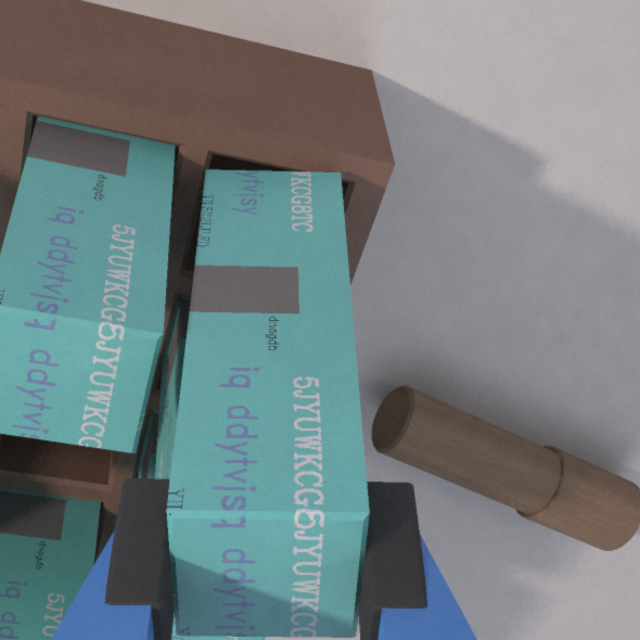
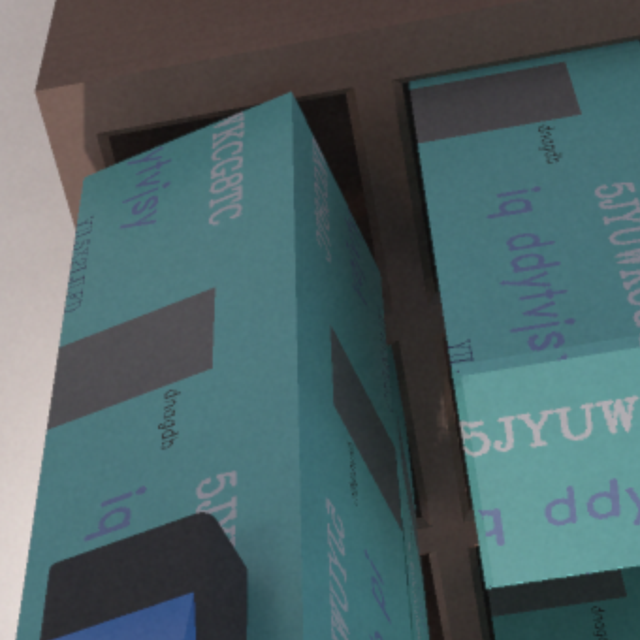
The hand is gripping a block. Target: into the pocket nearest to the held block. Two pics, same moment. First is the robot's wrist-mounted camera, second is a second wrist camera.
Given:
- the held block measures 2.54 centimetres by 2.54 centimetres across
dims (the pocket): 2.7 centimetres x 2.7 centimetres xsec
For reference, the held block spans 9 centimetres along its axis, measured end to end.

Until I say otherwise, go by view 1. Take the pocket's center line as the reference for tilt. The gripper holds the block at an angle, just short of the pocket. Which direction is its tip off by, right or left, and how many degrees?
Right, 3 degrees

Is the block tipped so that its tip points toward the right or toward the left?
Its tip points toward the right.

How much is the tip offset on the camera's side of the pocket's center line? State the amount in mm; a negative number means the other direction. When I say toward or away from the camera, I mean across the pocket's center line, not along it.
1

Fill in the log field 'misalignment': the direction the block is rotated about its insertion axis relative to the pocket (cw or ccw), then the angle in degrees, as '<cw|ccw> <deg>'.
ccw 13

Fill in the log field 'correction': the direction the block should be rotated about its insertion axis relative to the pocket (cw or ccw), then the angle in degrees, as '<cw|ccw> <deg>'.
cw 13

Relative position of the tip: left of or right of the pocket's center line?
Right

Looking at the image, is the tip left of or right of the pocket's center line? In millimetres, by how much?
Right, 2 mm

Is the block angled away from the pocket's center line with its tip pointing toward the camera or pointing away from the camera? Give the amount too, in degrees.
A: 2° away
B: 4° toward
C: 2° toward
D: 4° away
A

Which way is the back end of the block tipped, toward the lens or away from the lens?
Toward the lens

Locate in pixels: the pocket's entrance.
(264, 230)

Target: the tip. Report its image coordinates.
(272, 227)

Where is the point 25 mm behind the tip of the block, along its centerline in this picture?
(271, 300)

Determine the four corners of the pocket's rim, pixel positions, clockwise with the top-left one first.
(212, 156), (349, 185), (311, 296), (184, 272)

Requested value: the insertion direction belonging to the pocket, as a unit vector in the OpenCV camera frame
[-0.05, -0.68, 0.73]

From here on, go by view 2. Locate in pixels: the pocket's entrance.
(250, 225)

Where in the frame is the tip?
(235, 223)

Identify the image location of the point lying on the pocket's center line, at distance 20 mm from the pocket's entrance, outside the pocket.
(249, 316)

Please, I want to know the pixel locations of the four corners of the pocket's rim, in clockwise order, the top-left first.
(107, 140), (346, 97), (383, 305), (162, 342)

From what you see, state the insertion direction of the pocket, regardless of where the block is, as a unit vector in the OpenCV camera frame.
[-0.01, -0.62, 0.78]

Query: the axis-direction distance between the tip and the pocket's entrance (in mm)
1 mm

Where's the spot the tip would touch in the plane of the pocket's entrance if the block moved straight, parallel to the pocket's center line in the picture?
(235, 218)

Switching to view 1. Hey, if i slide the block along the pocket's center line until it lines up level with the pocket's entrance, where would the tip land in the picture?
(272, 225)
